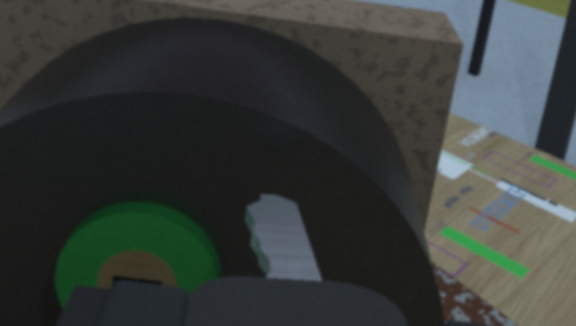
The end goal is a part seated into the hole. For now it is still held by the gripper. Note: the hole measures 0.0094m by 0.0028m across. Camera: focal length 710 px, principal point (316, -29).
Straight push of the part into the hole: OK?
Not yet. Swing the part's rear end 5 degrees left and 13 degrees away from the camera, pivoting on its tip. Move the part 19 mm left and 27 mm away from the camera. Then guide it straight in.
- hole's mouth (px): (136, 284)
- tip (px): (267, 201)
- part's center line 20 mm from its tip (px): (279, 251)
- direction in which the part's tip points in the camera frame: [-0.15, -0.04, 0.99]
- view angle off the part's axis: 21 degrees
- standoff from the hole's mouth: 7 mm
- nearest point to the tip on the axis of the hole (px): (128, 309)
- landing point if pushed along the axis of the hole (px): (270, 180)
